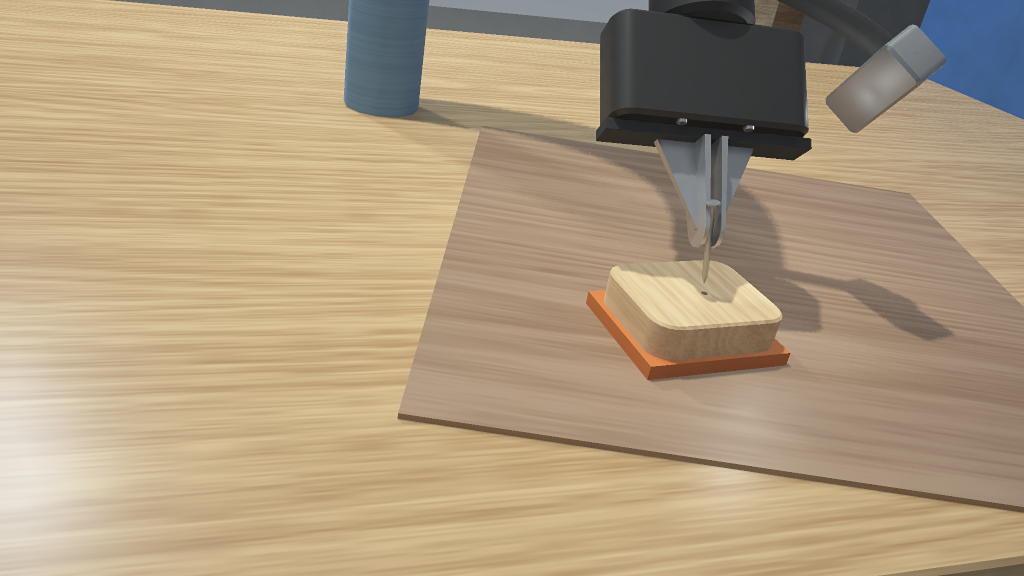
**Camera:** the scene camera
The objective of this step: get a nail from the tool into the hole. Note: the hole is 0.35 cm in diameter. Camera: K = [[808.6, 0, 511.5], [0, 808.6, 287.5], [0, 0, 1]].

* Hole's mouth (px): [704, 293]
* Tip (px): [704, 283]
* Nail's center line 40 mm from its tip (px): [712, 209]
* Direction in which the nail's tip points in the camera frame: [0.02, 0.86, 0.51]
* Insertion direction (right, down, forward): [-0.14, 0.86, 0.48]
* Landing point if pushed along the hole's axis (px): [702, 289]
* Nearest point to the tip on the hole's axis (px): [706, 286]
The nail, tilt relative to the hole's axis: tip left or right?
Right
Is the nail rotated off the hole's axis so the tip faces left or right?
Right
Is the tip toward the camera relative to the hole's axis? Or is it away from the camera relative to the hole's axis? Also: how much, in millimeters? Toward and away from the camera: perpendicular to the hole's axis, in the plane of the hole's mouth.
Away, 3.0 mm
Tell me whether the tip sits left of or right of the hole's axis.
Left
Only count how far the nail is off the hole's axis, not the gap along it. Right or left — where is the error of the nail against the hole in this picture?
Left
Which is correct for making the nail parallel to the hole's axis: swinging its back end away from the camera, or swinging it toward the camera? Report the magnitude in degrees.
Away, 5 degrees
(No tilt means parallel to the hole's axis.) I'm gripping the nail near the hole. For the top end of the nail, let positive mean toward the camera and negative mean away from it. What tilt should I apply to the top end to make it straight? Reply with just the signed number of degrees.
-5
